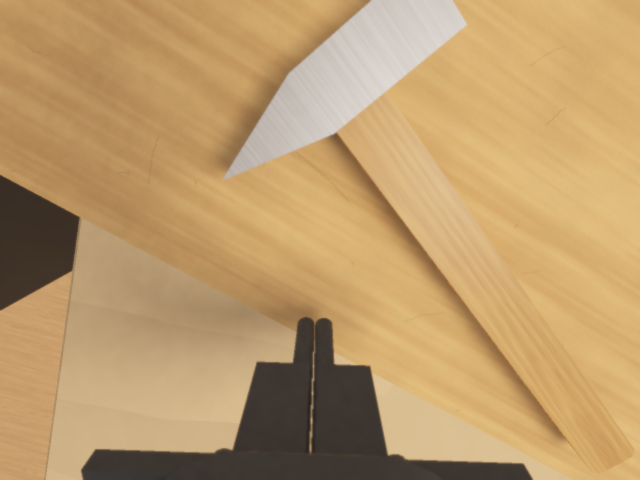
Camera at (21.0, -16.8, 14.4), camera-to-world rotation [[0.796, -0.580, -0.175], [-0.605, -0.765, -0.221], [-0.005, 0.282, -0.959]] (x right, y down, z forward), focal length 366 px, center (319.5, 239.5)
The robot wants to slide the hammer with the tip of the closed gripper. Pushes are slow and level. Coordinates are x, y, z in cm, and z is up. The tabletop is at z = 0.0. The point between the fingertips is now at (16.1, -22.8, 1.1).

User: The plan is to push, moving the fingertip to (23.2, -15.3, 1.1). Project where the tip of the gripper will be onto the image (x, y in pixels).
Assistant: (347, 51)

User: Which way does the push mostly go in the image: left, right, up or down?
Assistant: up

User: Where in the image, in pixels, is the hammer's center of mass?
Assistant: (368, 111)

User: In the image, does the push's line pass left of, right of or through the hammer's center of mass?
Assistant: Left of it

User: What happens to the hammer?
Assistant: It slides, and turns clockwise by about 20° (seen from above).
